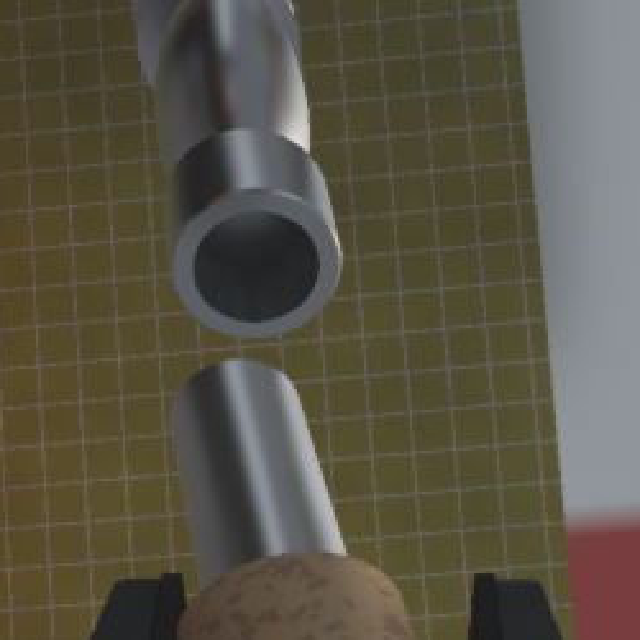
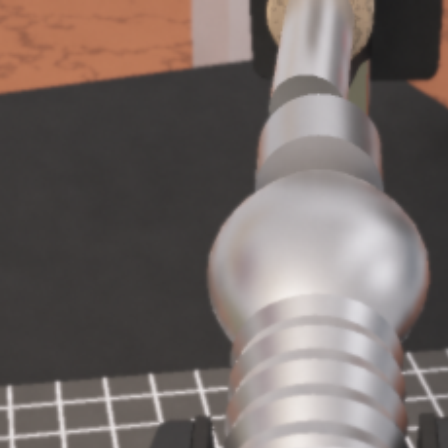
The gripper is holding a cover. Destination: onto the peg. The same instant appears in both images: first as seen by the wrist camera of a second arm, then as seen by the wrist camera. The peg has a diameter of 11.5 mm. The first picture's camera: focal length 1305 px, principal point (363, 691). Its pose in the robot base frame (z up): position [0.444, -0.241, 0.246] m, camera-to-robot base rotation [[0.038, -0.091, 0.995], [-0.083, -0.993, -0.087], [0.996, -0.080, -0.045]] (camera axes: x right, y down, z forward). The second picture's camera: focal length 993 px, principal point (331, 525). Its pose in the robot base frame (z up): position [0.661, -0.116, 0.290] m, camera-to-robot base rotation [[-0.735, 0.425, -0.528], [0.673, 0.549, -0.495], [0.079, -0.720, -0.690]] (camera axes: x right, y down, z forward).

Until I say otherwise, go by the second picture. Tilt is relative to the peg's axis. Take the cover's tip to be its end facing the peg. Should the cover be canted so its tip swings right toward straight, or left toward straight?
Right
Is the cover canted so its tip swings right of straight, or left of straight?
Left
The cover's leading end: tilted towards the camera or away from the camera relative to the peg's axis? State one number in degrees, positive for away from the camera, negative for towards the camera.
4.2
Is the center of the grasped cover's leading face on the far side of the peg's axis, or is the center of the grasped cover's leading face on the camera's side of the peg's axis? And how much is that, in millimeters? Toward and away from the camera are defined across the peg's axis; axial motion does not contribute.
5.4 mm to the camera's side
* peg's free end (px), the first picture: (235, 416)
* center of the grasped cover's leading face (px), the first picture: (256, 268)
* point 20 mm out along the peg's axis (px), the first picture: (204, 292)
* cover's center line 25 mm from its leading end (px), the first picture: (233, 130)
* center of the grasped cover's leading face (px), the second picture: (319, 152)
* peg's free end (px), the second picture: (307, 111)
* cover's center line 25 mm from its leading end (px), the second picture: (318, 264)
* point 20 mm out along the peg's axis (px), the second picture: (296, 193)
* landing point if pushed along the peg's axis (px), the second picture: (328, 80)
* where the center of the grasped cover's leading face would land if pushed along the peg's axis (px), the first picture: (289, 378)
